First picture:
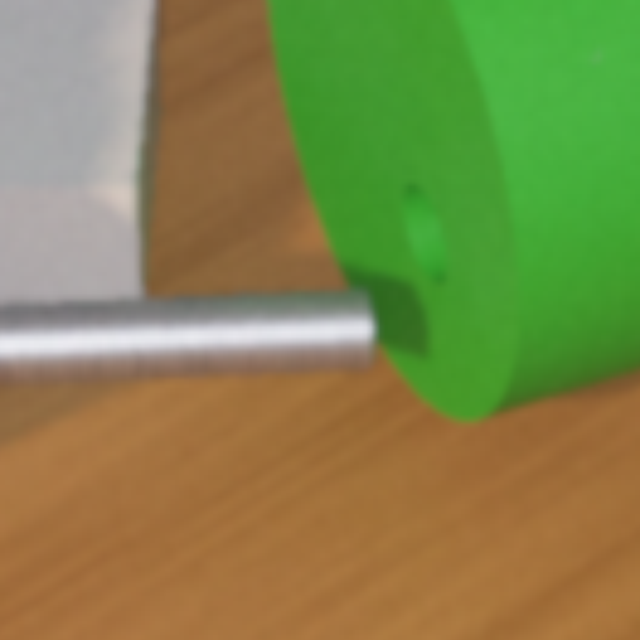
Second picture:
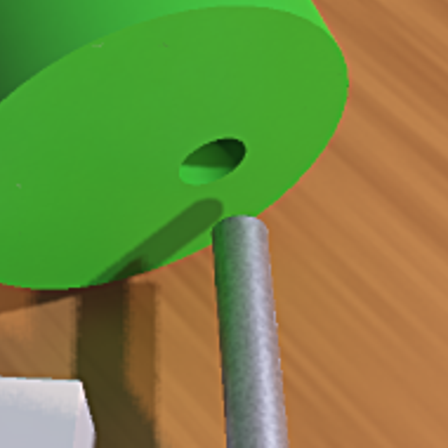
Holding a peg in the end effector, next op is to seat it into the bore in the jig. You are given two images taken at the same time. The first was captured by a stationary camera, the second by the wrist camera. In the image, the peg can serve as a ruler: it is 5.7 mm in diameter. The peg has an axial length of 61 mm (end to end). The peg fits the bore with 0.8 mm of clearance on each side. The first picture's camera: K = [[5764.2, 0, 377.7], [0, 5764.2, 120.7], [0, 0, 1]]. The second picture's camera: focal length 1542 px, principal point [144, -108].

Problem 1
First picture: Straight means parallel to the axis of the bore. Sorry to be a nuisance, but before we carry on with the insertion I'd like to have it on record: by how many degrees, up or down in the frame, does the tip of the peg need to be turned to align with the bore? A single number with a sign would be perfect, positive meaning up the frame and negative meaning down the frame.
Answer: +14.2°
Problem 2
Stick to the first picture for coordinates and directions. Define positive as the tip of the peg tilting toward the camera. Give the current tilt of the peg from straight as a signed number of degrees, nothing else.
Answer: 12.7
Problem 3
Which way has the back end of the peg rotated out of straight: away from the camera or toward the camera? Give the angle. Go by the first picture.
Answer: Away from the camera, 12.7°
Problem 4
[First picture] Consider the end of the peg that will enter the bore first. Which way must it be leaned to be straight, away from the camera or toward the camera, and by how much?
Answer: Away from the camera, 12.7°
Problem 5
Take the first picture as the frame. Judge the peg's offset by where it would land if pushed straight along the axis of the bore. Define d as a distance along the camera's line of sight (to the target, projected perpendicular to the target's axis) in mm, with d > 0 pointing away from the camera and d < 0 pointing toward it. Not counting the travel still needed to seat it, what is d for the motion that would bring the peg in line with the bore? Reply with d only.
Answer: -4.1
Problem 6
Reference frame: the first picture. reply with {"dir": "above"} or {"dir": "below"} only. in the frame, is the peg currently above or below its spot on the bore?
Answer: {"dir": "below"}
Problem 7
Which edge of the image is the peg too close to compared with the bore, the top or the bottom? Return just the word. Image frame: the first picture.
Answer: bottom
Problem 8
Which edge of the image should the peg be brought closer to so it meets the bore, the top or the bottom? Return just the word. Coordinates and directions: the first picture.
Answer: top
